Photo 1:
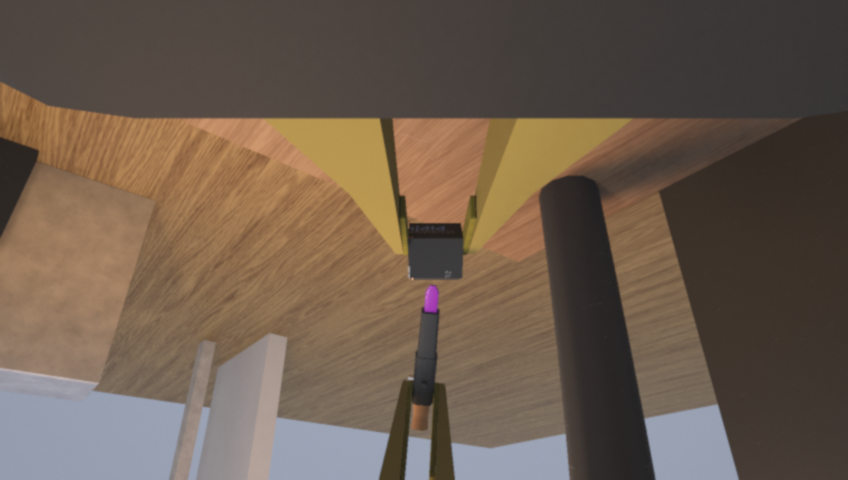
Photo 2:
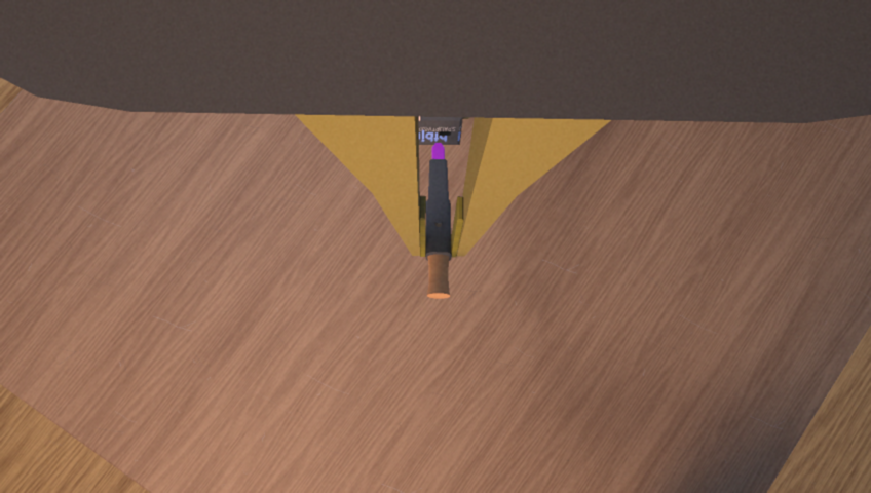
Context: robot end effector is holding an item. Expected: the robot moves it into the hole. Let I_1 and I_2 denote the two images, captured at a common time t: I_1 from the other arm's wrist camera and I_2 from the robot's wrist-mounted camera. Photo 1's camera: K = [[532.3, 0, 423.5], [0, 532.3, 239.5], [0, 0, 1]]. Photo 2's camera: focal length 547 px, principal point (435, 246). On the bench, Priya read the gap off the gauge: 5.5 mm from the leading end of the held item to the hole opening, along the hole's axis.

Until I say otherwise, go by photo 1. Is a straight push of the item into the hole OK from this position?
No. Swing the item's tail end 4 deg to the right and 4 deg nearer to the camera, pivoting on its tip. Twist it 2 deg clockwise, as seen from its tail end. Move the item 3.0 mm to the right. Then guide it straight in.
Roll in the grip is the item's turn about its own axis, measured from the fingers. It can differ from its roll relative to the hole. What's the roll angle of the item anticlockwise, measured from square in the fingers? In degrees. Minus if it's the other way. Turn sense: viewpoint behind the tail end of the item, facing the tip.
0
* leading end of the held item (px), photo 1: (433, 285)
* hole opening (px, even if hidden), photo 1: (441, 272)
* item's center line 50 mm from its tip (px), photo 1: (423, 391)
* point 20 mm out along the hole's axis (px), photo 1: (440, 321)
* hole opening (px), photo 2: (444, 133)
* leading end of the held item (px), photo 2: (438, 143)
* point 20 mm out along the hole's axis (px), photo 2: (449, 166)
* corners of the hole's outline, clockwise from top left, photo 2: (438, 131), (451, 131), (450, 135), (438, 135)
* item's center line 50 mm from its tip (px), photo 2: (438, 245)
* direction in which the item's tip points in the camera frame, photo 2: [0.00, -0.80, 0.61]
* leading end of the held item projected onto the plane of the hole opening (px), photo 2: (437, 134)
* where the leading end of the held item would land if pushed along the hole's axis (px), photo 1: (433, 271)
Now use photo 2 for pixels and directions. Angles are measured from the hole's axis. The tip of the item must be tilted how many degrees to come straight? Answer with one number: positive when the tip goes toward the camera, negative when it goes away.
-3°
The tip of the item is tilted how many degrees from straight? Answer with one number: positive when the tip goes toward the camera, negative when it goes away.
+3°
